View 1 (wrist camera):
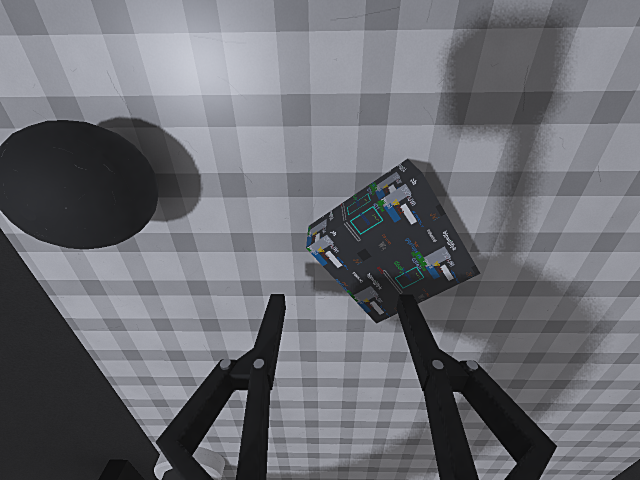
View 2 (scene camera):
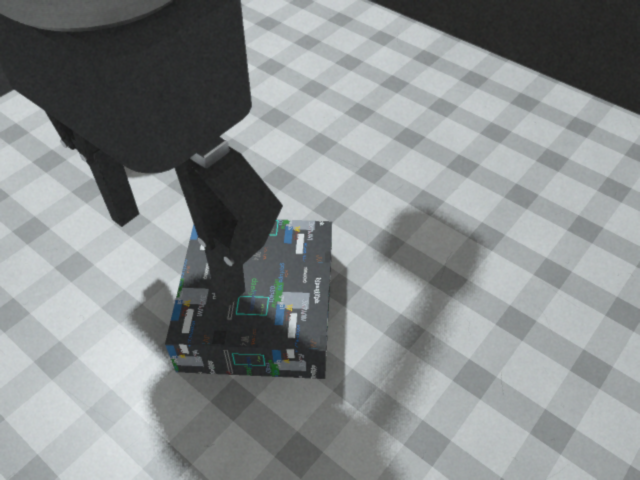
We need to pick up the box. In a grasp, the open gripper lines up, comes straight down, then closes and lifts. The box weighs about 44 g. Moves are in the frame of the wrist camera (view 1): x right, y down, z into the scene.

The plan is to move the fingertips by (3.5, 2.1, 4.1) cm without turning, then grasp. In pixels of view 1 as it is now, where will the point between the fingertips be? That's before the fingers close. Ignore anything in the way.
(382, 317)

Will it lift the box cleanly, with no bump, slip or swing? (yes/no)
no
